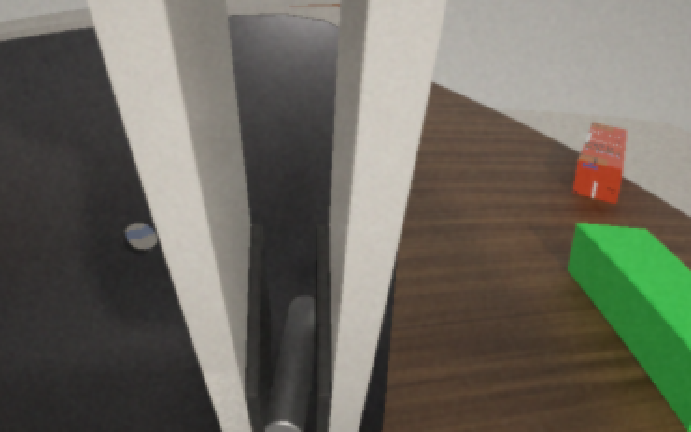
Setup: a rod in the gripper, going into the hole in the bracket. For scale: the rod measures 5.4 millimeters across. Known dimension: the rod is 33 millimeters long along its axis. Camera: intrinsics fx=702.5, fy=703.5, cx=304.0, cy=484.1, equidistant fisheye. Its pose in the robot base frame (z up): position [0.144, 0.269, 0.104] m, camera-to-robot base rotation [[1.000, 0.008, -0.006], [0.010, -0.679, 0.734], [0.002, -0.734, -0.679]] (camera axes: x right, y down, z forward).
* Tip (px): [305, 309]
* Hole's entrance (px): [139, 239]
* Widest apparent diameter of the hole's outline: 35 px
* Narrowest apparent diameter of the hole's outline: 31 px
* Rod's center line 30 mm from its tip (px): [284, 425]
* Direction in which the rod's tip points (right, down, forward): [0.09, -0.69, 0.72]
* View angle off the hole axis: 25.8 degrees
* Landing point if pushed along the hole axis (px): [305, 290]
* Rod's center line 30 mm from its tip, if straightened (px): [305, 421]
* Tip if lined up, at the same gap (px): [131, 256]

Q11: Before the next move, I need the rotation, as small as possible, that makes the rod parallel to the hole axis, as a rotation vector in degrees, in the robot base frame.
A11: [-1, 0, 5]

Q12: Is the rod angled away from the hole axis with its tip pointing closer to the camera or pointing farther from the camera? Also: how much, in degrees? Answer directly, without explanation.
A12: Closer, 2.6 degrees

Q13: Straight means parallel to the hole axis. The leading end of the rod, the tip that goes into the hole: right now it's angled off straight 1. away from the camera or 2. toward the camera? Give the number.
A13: 2

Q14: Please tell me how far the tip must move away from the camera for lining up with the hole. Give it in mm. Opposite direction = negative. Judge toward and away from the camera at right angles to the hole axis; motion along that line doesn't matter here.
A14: -2.9

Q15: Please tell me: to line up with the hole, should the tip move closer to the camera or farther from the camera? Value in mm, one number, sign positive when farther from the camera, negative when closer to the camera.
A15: -2.9

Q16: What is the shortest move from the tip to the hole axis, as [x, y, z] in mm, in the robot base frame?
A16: [-27.6, -0.3, 10.4]

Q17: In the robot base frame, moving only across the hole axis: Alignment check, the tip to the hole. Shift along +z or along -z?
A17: +z
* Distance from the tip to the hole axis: 29.5 mm
